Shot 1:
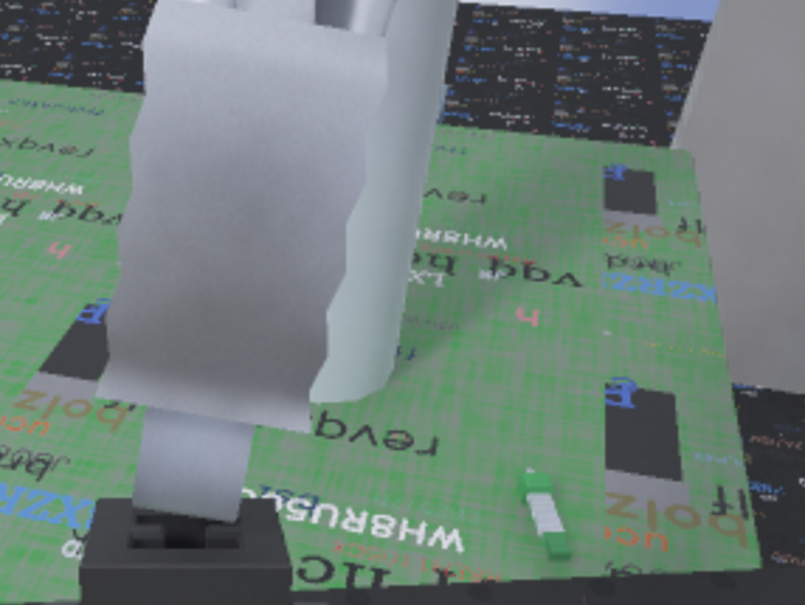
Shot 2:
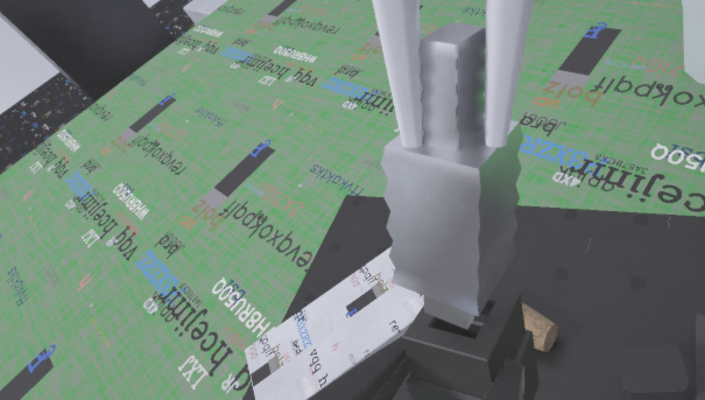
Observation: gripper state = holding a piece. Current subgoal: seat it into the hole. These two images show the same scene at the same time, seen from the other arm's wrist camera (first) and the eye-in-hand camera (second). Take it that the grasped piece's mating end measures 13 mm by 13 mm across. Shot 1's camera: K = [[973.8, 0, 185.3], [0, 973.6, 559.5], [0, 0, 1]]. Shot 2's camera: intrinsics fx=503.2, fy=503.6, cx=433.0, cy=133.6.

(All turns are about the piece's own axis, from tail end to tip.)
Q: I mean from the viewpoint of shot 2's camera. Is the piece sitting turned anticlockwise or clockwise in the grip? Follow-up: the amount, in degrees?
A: 27° clockwise
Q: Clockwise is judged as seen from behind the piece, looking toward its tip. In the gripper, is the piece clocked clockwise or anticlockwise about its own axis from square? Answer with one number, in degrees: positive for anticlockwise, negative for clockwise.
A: -27
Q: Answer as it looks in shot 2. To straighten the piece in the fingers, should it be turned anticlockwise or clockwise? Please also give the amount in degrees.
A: 27° anticlockwise
